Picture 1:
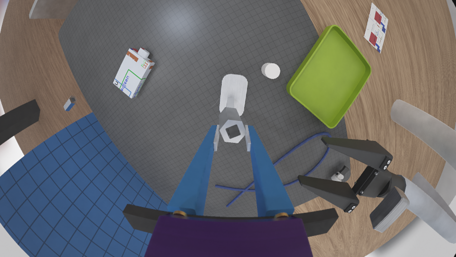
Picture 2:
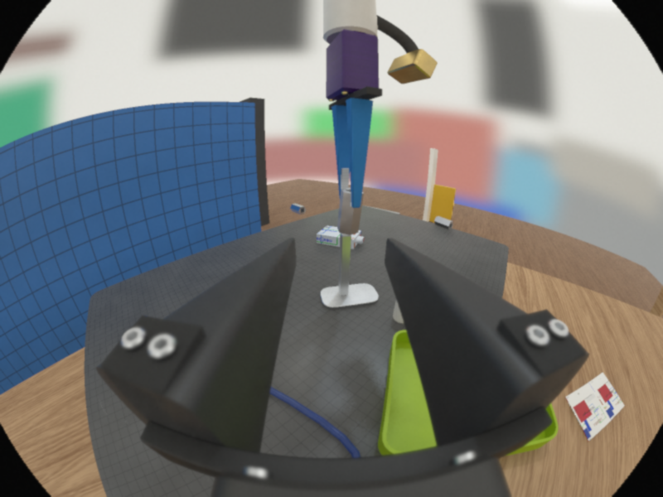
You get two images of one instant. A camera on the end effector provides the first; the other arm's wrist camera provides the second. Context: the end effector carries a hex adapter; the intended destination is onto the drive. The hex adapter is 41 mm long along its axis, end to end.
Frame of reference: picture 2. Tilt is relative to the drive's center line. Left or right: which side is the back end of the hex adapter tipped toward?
Right

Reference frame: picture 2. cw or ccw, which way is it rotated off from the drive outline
ccw

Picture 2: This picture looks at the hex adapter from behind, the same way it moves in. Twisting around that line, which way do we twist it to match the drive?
Clockwise.

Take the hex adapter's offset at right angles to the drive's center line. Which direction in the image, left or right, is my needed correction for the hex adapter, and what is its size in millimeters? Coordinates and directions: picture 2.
Left, 2 mm

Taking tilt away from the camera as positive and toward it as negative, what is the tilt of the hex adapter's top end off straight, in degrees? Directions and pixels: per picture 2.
-4.6°
